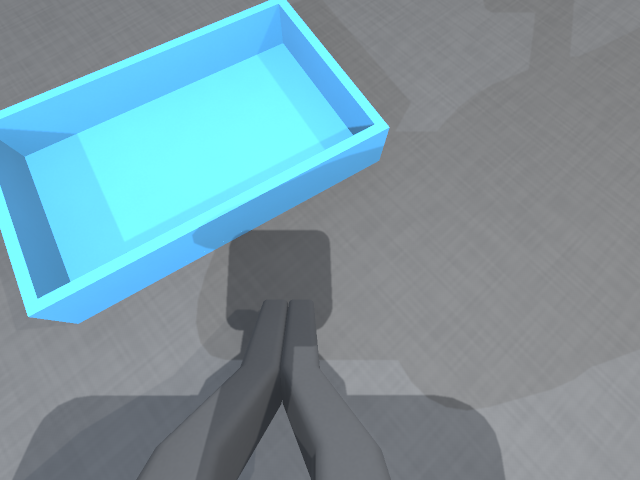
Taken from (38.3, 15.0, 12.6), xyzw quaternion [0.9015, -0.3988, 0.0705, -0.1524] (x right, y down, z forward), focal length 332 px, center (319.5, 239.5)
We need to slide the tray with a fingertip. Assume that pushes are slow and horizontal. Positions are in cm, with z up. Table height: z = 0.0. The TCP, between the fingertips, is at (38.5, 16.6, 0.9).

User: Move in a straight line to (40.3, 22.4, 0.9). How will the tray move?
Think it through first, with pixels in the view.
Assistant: The push goes from (289, 319) to (215, 183).
In the view, it goes mostly up.
The center of mass is at (193, 149).
The push's line passes through the center of mass.
Pushing up, through the center of mass, slides it with almost no turn.
Answer: It slides along with almost no turn.

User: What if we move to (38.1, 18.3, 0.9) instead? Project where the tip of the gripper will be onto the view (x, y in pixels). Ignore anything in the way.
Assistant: (246, 294)

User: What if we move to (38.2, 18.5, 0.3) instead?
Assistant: (248, 290)

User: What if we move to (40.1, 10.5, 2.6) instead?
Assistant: (485, 421)
